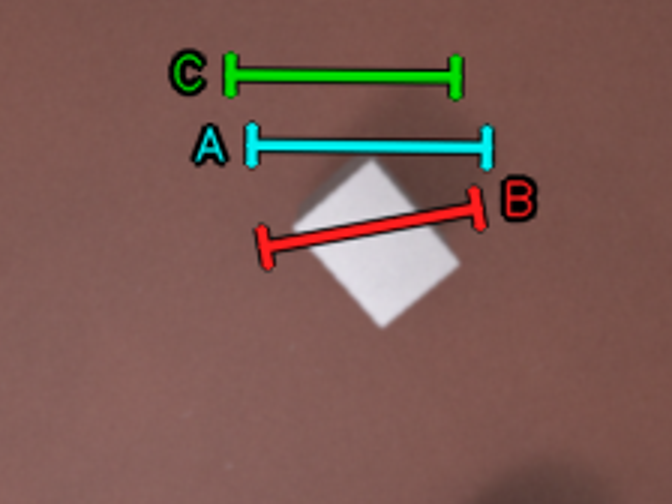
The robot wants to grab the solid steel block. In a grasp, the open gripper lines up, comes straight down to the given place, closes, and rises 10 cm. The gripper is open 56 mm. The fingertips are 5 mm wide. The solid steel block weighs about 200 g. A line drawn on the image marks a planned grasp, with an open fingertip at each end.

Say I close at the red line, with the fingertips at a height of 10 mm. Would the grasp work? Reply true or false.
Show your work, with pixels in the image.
Open fingertips: [264, 247] and [477, 208]
Way in: clear.
The fingers overlap it by 22 mm from their tips.
Width at the pads: 31 mm
Once gripped, the pads press on it about 15° from head-on.
Weight: about 200 g
Center of mass: [374, 232], 1 mm horizontally from the middle of where it's gripped
The pads can hold that.
Answer: true
